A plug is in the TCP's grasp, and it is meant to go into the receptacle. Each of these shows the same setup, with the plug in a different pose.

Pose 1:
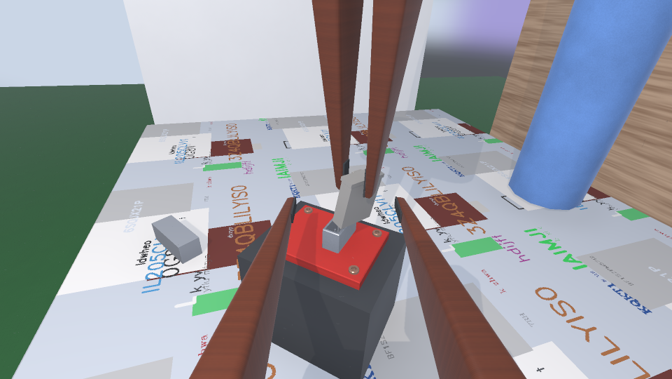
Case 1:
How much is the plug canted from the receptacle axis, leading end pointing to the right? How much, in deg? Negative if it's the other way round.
-8
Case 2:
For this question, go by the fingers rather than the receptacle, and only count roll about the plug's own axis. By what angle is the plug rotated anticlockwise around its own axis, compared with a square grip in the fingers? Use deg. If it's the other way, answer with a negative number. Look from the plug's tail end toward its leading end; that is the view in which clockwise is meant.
-23
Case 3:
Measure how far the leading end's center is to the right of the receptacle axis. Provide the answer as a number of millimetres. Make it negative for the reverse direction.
5
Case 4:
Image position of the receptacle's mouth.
[340, 220]

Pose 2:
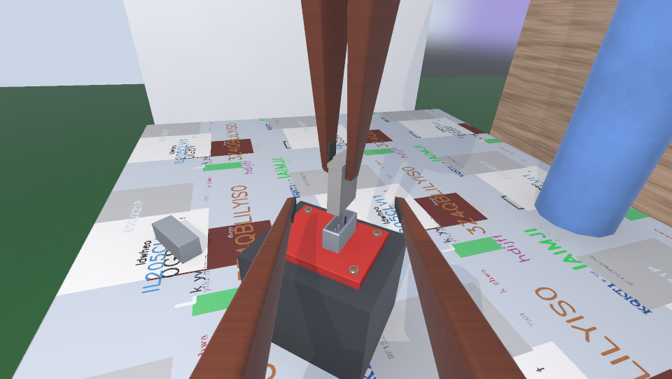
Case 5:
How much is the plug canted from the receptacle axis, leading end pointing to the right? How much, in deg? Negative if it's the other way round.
0
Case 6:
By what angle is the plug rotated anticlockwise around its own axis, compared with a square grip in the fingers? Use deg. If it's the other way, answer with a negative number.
9
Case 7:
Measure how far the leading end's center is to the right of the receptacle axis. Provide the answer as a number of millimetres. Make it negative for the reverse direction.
0
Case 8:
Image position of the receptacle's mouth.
[340, 220]

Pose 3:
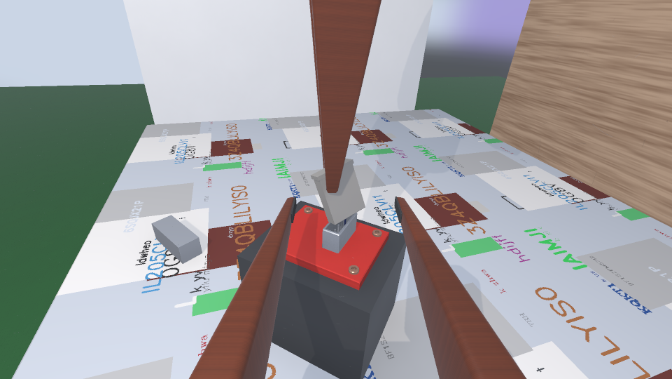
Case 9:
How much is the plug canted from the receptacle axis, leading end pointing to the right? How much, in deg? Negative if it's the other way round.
20
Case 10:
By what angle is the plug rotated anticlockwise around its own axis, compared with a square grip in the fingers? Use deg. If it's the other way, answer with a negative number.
29
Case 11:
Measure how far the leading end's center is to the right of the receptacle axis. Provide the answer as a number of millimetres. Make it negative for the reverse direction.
3
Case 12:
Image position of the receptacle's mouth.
[340, 220]

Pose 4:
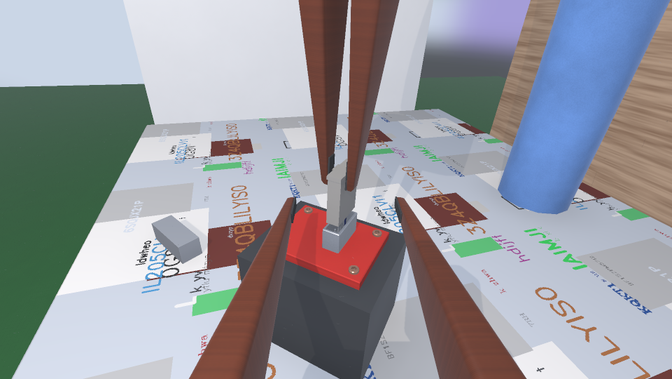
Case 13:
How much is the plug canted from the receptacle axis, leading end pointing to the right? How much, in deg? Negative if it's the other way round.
0
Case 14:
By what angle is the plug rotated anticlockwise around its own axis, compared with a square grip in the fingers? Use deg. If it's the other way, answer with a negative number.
0
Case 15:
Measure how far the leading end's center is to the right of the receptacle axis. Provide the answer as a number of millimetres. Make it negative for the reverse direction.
0
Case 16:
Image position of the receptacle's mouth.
[340, 220]

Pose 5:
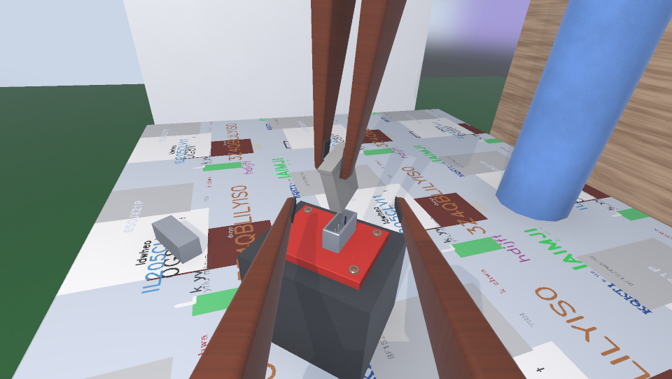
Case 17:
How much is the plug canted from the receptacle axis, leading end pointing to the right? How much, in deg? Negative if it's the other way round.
12
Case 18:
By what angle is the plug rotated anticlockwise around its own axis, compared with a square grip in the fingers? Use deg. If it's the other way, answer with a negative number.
2
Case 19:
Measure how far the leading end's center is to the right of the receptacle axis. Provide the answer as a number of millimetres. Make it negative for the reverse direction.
1
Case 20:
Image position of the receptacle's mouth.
[340, 220]

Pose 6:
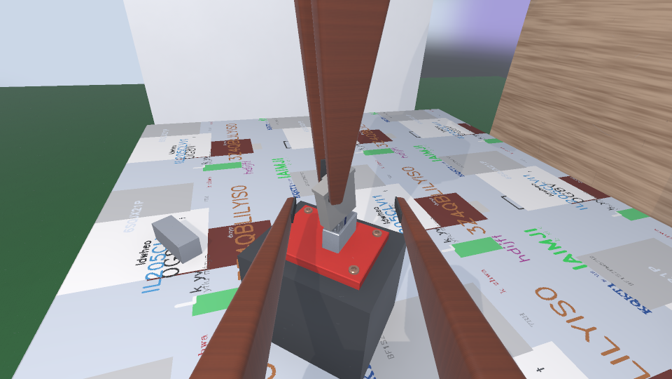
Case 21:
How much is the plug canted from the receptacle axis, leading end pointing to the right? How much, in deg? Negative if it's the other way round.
7
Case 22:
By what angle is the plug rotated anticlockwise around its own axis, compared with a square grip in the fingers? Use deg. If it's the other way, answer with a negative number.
27
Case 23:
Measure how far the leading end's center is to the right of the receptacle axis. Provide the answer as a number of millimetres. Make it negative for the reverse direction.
-1
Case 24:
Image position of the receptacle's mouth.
[340, 220]

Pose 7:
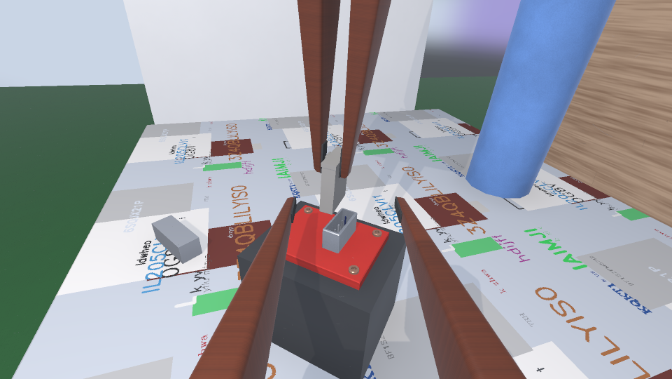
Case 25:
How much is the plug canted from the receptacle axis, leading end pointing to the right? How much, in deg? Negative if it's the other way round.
-2
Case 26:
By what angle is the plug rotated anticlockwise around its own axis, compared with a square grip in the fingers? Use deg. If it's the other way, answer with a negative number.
0
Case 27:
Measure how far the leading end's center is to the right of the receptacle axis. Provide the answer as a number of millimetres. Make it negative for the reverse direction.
-5
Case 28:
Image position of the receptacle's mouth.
[340, 220]

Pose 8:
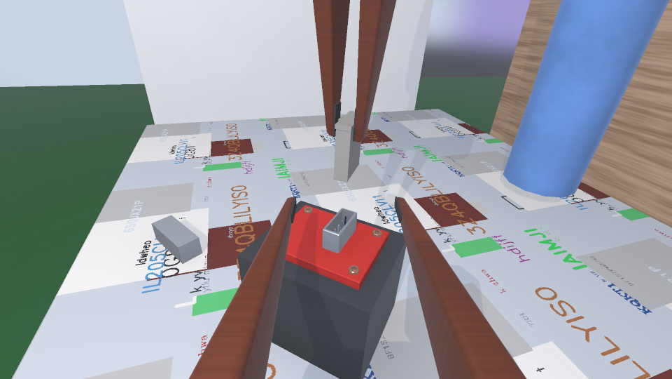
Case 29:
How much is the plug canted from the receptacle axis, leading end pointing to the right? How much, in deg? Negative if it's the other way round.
0
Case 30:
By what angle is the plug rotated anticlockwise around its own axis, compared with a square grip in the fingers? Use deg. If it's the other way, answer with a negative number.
7
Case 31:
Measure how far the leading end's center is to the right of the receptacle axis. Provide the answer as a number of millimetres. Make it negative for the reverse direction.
1
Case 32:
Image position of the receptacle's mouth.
[340, 220]
